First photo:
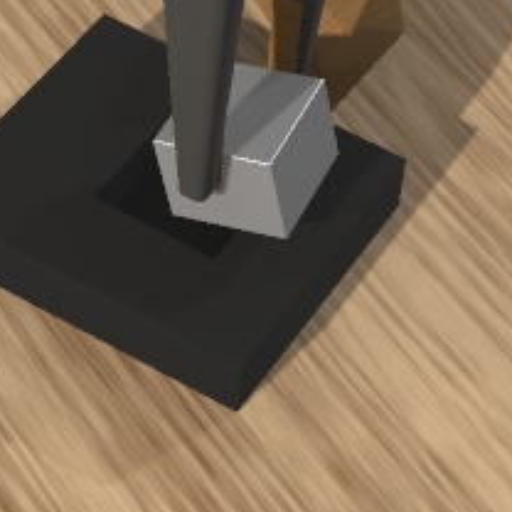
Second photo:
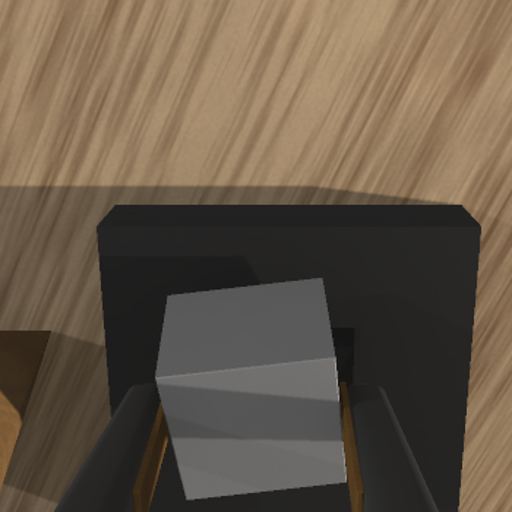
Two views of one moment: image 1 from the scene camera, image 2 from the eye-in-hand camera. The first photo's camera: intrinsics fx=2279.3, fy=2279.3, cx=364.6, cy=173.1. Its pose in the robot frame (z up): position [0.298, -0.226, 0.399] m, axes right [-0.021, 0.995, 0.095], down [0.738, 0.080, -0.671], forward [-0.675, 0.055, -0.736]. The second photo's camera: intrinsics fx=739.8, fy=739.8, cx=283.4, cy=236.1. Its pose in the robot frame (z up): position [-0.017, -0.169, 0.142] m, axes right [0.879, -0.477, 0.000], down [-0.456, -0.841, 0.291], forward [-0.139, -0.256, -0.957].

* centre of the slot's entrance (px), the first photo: (191, 183)
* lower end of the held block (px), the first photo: (256, 184)
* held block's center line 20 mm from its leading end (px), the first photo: (241, 120)
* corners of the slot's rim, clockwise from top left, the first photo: (171, 112), (288, 170), (214, 258), (93, 197)
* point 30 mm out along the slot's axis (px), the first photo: (197, 93)
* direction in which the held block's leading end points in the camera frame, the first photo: [0.13, 0.72, 0.68]
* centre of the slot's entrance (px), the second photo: (280, 400)
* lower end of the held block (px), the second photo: (254, 346)
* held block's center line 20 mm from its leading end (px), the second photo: (256, 420)
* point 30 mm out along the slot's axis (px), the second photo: (279, 490)
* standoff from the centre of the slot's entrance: 0.42 cm
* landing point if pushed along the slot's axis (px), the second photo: (255, 337)
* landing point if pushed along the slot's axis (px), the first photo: (255, 196)
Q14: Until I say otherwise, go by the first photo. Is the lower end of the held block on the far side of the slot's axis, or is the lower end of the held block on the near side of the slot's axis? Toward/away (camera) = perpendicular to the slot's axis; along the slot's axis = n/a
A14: near side
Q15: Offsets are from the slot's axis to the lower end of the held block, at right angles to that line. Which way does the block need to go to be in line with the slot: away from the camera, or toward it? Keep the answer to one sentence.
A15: It needs to go away from the camera.
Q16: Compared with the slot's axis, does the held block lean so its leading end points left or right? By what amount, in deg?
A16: right, 13°
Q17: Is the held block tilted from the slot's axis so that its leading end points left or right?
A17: right
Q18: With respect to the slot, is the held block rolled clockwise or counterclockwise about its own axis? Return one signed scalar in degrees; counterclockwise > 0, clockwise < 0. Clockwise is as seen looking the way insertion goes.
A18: 6
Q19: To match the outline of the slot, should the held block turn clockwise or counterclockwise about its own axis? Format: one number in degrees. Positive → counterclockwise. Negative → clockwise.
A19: -6
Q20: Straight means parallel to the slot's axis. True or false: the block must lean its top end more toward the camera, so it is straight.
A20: True
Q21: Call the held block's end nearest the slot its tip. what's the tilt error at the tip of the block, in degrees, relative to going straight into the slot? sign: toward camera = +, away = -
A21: +4°
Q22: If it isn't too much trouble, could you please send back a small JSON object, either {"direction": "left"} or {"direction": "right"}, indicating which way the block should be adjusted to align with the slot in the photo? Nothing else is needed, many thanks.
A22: {"direction": "left"}
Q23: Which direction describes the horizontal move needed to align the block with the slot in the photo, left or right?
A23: Left
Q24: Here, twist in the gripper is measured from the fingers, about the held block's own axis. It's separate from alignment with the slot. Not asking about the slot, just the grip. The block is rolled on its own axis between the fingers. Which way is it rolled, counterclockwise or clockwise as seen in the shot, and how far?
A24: Counterclockwise, 6°
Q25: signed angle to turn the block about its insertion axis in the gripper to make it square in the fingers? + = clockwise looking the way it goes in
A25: +6°
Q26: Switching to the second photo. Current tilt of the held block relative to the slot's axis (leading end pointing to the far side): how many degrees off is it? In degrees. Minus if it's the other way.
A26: -13
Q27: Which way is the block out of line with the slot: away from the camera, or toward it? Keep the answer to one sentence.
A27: It is out of line toward the camera.
